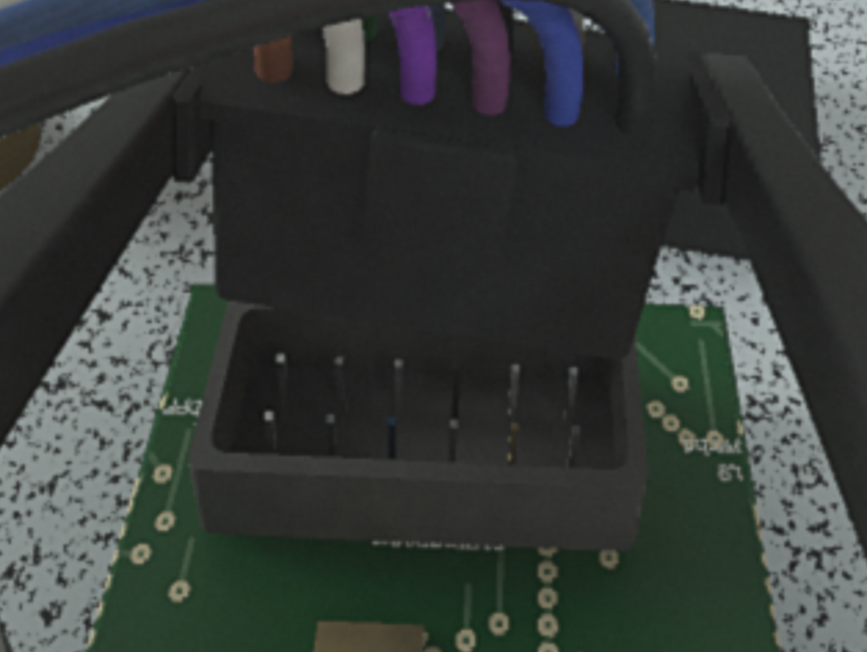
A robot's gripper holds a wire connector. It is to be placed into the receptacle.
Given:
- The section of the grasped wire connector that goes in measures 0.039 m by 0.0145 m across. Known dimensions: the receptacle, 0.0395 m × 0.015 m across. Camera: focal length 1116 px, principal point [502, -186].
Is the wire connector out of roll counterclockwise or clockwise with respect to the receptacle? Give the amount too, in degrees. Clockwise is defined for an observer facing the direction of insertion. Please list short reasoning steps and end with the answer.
Across its lower end, its midline runs from [233, 233] to [629, 293]
Matched to the receptacle, that would run from [230, 244] to [629, 282]
So it's rolled about 4° clockwise
Final answer: Clockwise, 4 degrees
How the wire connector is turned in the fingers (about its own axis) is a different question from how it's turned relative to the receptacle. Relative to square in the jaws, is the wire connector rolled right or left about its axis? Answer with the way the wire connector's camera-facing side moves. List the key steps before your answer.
Across its lower end, its midline runs from [233, 233] to [629, 293]
Square in the fingers, that would run from [230, 244] to [629, 282]
So it's rolled about 4° left
Final answer: Left
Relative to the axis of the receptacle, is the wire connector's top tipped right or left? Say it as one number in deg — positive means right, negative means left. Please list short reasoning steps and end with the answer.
Lower end at [431, 263]
20 mm back along its center line: [450, 119]
If it were straight, that would be at [432, 117]
The difference has a component of 17.8 px right
At about 11.39 px/mm, that's 17.8 / 11.39 = 1.6 mm
Its top leans asin(1.6 / 20) = 5° that way, so its lower end points left
Final answer: +5
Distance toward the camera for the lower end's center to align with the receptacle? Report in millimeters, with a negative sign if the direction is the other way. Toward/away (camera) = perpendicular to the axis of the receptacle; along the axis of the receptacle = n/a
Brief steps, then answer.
Lower end at [431, 263], receptacle at [425, 384]
Gap along the axis ≈ 11.9 mm
Pushed straight in, it lands at [430, 337]
Its miss has a component of 46.1 px away from the camera
Scale that way ≈ 9.31 px/mm
Offset = 46.1 / 9.31 = 5.0 mm
Final answer: +5.0
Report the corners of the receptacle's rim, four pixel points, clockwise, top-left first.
[242, 307], [619, 323], [629, 470], [206, 451]
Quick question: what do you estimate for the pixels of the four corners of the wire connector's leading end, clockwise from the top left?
[253, 174], [628, 230], [630, 363], [210, 300]
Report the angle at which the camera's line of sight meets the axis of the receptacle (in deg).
31 degrees
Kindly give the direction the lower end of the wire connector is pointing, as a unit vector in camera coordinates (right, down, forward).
[-0.12, 0.84, 0.53]
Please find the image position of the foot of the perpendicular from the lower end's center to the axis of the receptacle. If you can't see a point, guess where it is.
[425, 309]
